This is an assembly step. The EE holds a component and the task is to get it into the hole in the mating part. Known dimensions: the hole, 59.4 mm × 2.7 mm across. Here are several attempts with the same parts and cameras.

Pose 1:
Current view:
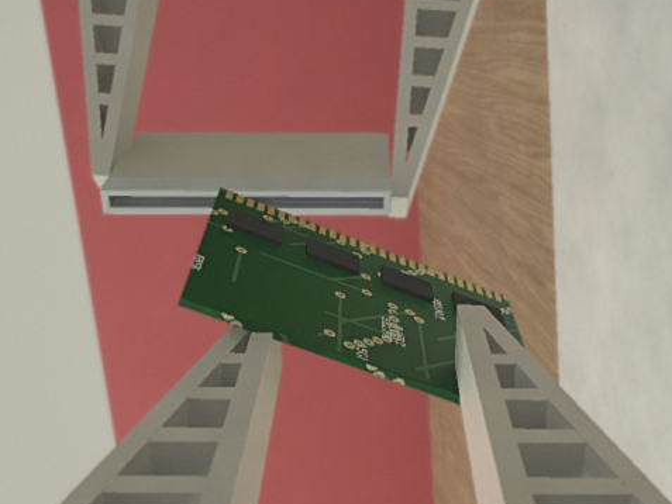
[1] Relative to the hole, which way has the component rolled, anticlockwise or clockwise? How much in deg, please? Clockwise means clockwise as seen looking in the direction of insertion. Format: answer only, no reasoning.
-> 23° clockwise
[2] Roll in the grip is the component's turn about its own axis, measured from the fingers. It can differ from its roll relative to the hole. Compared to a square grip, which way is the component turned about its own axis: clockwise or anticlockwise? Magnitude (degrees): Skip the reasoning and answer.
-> 23° clockwise
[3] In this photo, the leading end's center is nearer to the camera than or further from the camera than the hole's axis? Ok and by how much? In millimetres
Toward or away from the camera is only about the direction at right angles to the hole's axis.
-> 7.2 mm nearer
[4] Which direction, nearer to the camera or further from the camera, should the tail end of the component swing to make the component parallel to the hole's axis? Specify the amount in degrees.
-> 2° further
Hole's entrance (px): (246, 202)
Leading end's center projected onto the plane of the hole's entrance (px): (367, 191)
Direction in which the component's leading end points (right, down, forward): [-0.02, -0.46, 0.89]

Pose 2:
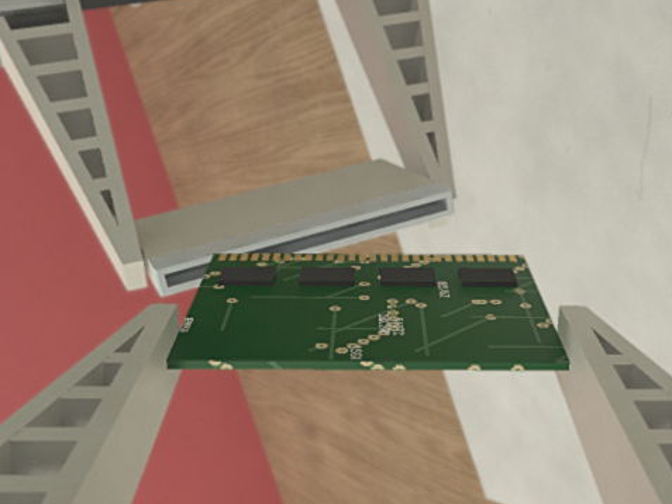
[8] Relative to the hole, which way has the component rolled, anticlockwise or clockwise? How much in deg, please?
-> 9° clockwise
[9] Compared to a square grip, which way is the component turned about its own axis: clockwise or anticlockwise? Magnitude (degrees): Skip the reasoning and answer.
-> 0°
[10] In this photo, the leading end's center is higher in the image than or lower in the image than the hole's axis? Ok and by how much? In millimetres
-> 0.9 mm lower
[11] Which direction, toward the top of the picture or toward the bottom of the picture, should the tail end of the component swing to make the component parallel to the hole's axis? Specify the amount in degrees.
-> 4° up
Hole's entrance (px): (312, 240)
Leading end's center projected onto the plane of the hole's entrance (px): (345, 241)
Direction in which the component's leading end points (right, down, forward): [0.00, -0.40, 0.92]

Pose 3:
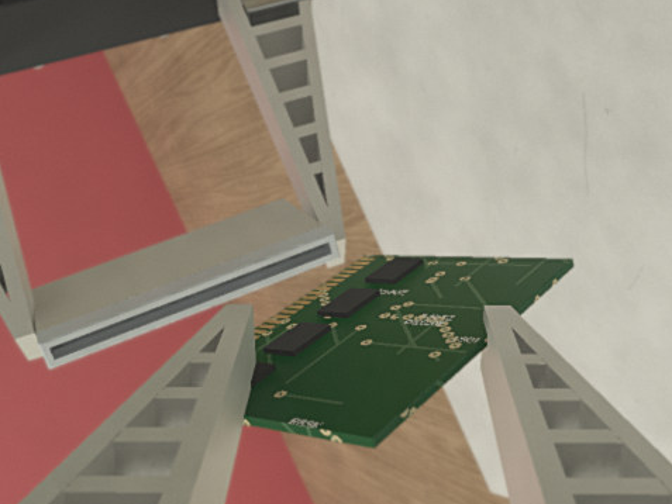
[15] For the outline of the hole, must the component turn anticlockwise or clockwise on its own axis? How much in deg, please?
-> 2° anticlockwise
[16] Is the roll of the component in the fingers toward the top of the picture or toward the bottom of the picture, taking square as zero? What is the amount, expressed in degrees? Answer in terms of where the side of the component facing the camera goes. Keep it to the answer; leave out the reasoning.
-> 22° down
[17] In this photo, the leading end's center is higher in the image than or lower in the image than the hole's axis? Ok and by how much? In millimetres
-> 2.5 mm higher
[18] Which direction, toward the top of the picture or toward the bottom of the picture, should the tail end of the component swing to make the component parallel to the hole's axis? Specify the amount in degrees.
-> 8° down
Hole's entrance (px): (196, 298)
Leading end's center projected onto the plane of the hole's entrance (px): (236, 283)
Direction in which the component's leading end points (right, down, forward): [-0.78, -0.06, 0.62]
